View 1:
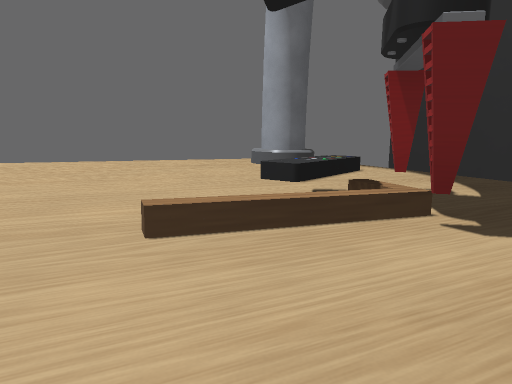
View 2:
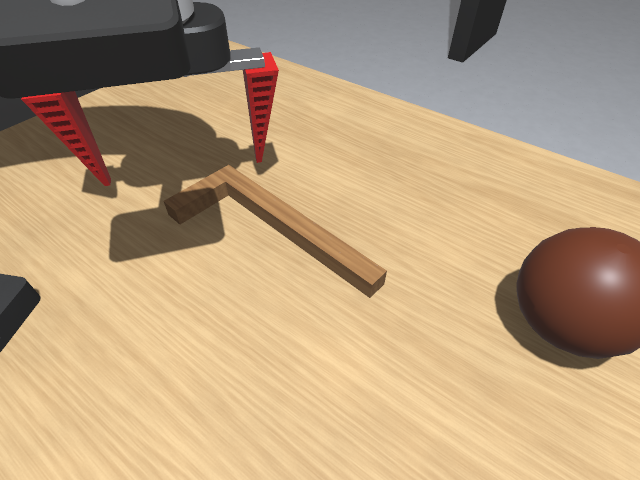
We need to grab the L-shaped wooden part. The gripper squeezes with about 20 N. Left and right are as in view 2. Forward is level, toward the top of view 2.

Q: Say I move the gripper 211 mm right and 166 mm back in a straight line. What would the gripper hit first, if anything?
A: The ball
